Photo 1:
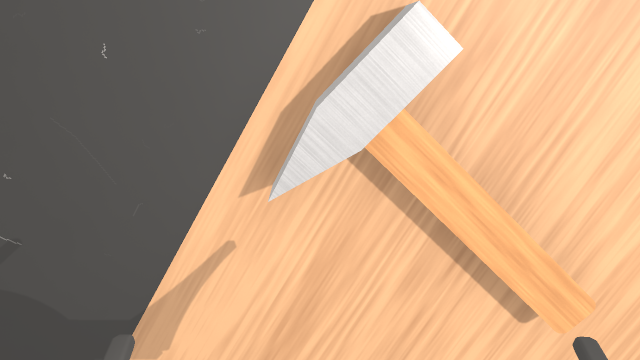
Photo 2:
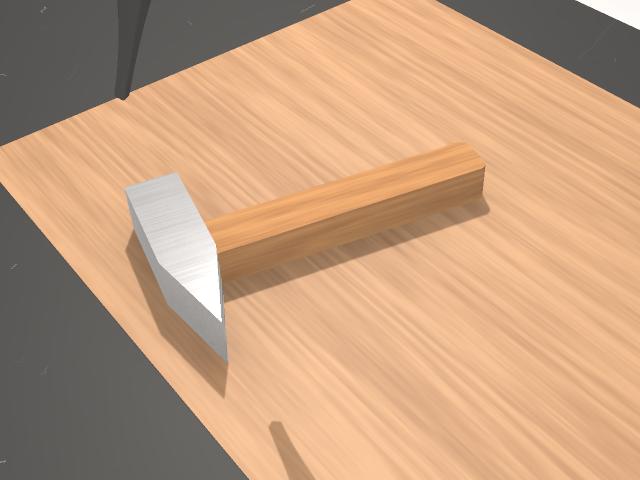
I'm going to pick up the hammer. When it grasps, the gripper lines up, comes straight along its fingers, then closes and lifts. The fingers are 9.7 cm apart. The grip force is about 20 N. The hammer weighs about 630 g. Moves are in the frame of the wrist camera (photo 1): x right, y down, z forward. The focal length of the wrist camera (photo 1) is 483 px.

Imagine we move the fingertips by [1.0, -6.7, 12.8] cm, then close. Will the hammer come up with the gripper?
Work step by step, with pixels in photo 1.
Open fingertips: [255, 113] and [455, 116]
Their height above the table: 1.7 cm
Way in: clear.
The fingers overlap it by 1.4 cm from their tips.
They meet a corner or a slope.
That's too steep for friction to hold.
Answer: No.
